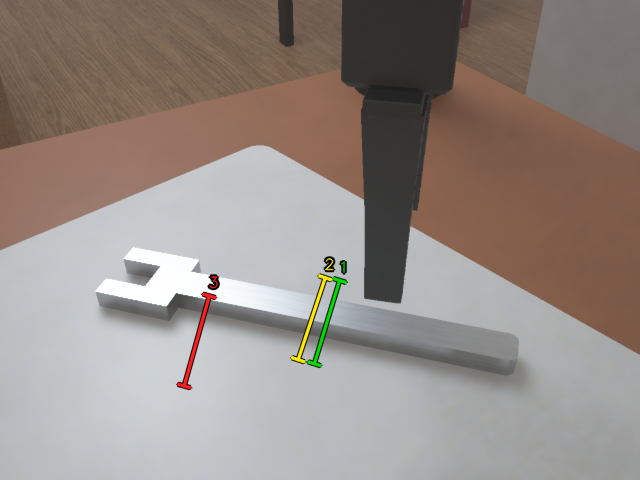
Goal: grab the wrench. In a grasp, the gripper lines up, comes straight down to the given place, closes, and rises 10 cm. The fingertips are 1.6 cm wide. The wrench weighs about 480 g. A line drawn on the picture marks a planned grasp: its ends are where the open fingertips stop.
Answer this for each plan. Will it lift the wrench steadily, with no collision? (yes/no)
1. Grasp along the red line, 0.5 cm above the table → no
